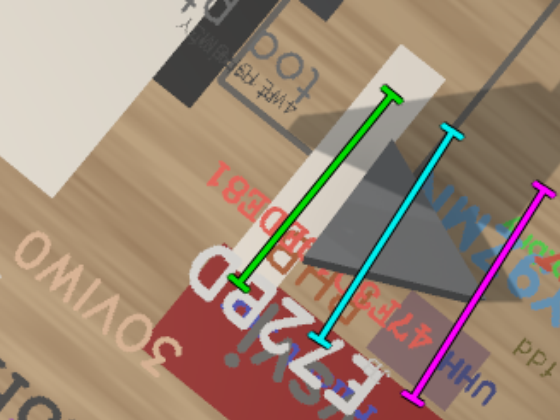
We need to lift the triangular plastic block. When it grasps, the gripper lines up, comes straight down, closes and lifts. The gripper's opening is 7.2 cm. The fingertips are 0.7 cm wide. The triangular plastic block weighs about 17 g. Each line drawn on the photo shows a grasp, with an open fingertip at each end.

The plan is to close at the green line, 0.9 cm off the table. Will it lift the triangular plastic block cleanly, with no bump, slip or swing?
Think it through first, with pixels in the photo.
Open fingertips: (238, 283) and (392, 94)
Way in: clear.
Between the pads: nothing. They close 0.5 cm to the side of it.
Answer: No
